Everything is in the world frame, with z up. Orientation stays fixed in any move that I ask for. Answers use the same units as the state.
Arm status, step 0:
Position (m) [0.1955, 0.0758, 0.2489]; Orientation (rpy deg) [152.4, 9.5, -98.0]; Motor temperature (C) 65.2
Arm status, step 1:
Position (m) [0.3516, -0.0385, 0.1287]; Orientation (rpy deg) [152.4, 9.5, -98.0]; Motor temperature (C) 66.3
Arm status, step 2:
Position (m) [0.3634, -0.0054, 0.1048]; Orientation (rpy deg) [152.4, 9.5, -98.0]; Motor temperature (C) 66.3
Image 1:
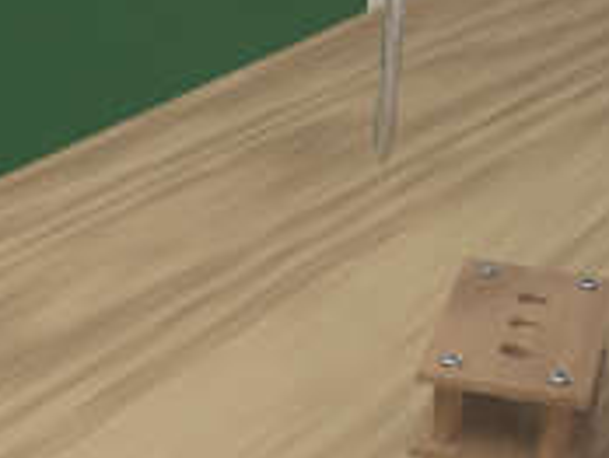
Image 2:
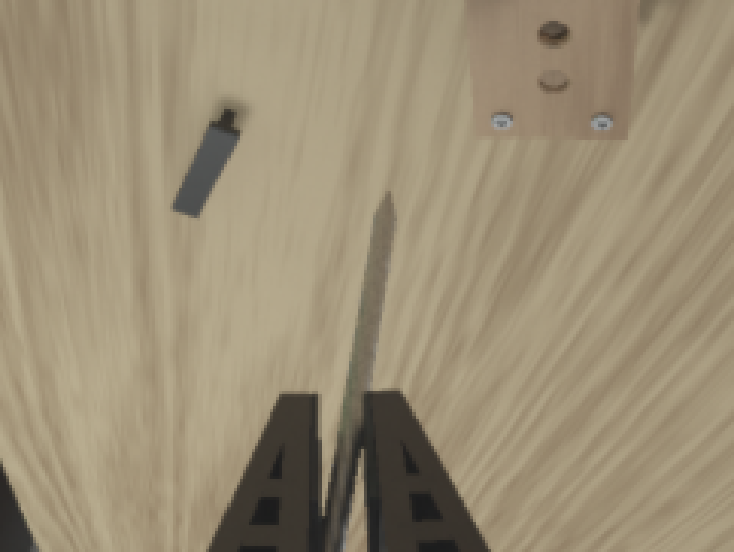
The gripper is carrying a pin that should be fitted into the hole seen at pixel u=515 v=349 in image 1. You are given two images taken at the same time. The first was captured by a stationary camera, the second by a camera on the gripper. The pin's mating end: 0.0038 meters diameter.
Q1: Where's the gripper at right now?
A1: [0.3634, -0.0054, 0.1048]

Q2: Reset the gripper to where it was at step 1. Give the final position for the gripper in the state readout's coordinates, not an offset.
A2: [0.3516, -0.0385, 0.1287]
